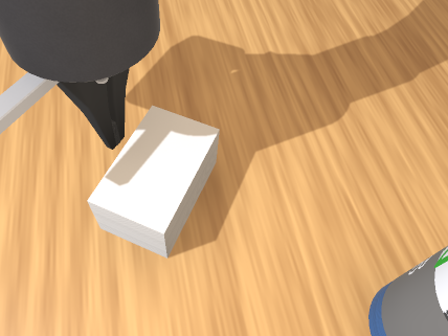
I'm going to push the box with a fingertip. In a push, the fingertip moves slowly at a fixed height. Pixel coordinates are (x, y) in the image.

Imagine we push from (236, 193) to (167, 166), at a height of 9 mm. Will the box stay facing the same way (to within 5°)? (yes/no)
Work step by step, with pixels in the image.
In the image, it goes mostly left.
The center of mass is at (159, 179). Projected to the push's height, it's at (160, 185).
The push's line passes above the center of mass.
Pushing left, above the center of mass, turns it counterclockwise.
Answer: no
